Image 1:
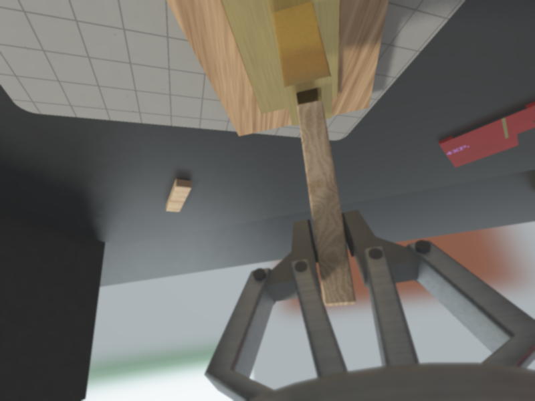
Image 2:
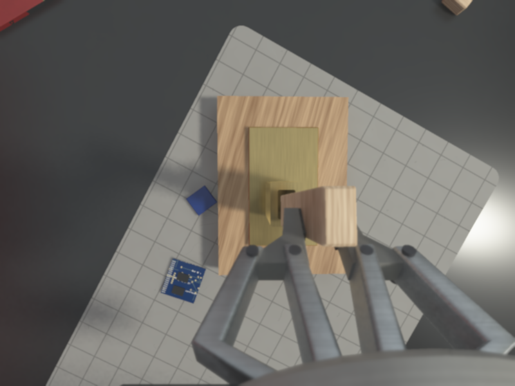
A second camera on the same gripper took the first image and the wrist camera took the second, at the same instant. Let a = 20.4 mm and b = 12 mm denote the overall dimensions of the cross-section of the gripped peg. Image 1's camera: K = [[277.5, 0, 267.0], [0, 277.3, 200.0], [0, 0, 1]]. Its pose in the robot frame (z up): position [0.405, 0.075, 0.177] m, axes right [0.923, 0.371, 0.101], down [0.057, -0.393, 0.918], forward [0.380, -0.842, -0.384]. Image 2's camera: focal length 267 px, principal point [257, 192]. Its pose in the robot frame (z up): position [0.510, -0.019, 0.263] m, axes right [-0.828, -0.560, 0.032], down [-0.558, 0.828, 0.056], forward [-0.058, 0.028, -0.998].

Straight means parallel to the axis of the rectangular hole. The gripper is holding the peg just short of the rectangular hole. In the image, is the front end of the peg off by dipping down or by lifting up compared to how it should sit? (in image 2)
down
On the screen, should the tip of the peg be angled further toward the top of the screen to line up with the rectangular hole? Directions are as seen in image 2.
Yes
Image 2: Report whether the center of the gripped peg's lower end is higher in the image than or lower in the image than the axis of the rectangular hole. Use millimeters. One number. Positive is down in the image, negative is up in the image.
3
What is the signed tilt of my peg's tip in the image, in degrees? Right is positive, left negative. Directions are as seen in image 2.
-2°
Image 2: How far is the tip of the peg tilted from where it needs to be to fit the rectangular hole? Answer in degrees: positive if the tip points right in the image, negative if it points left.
-2°
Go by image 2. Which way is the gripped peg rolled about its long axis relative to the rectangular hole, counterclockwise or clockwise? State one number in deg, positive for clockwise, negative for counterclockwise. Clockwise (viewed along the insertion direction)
0
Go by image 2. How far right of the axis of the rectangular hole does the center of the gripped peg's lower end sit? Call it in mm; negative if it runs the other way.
1
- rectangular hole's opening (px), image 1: [309, 103]
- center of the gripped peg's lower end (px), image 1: [310, 113]
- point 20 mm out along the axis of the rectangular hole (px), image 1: [316, 135]
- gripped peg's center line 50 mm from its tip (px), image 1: [325, 209]
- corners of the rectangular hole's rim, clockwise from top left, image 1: [295, 92], [321, 86], [322, 114], [300, 118]
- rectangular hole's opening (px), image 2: [286, 204]
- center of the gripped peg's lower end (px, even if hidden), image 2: [289, 210]
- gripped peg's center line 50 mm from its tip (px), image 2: [309, 212]
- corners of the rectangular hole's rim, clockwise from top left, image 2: [277, 189], [295, 189], [295, 219], [277, 219]
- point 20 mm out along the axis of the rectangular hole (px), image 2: [291, 207]
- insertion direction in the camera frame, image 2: [-0.03, -0.06, 1.00]
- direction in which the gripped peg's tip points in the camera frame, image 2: [-0.07, 0.05, 1.00]
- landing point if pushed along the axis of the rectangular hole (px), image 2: [287, 209]
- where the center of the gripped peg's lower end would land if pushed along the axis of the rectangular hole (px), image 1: [307, 99]
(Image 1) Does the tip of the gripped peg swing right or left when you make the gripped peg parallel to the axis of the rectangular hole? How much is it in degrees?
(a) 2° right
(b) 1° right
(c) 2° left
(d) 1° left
c
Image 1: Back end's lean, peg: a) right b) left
b
